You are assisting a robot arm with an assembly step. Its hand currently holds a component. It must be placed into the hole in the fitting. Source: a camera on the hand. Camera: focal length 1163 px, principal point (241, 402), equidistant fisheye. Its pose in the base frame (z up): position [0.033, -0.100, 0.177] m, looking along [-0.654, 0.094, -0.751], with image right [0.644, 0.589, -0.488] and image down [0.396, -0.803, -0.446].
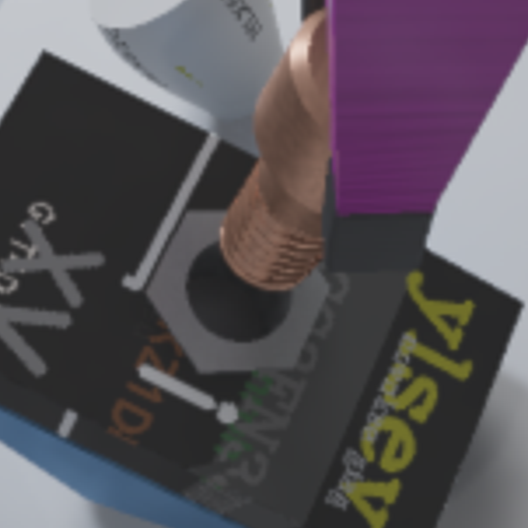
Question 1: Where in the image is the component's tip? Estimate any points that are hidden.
(267, 245)

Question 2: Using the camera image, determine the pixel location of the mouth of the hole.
(239, 289)

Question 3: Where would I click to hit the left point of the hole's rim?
(186, 286)

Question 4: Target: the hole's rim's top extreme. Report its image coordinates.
(239, 237)

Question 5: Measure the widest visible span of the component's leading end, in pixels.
95

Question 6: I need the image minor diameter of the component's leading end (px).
78

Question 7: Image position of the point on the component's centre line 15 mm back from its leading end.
(301, 197)

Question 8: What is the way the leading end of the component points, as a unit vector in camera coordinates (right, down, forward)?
[-0.31, 0.34, 0.89]

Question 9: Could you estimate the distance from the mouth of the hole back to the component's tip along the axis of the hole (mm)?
2

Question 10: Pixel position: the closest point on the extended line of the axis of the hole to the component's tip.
(243, 285)

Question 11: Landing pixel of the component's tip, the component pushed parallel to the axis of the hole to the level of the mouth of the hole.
(263, 250)

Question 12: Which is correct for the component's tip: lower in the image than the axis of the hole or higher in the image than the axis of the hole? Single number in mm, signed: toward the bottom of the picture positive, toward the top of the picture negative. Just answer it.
-6

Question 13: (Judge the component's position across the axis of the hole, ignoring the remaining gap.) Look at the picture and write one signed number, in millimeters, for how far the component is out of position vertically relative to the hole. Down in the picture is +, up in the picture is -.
-6 mm

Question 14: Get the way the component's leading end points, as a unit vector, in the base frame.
[-0.65, -0.37, -0.67]

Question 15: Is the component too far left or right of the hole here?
right

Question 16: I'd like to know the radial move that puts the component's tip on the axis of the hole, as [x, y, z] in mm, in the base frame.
[1.4, -7.3, 0.5]

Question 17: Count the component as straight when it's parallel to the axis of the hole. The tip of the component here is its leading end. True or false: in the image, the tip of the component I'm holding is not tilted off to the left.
False

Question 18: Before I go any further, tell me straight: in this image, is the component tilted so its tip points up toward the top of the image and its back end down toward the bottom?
No

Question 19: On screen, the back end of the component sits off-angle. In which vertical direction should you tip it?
Down
